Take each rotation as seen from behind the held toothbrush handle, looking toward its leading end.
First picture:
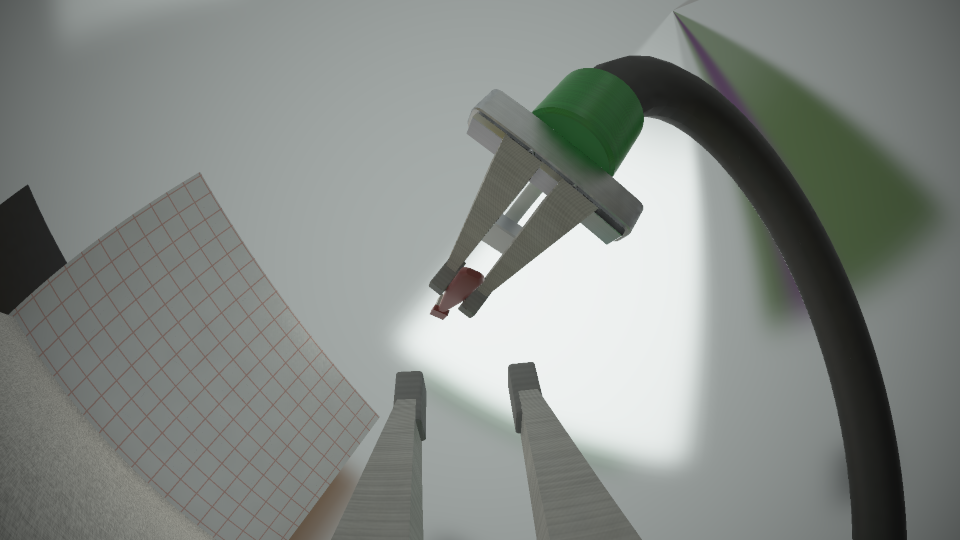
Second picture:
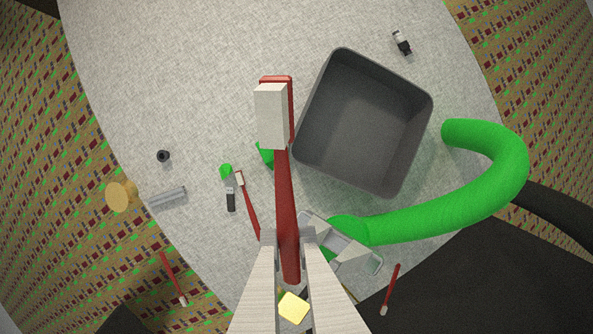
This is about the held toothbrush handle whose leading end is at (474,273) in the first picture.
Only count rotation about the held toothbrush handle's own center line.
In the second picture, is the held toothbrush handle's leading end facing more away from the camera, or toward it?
Away
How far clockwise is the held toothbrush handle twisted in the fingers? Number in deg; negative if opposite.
+15
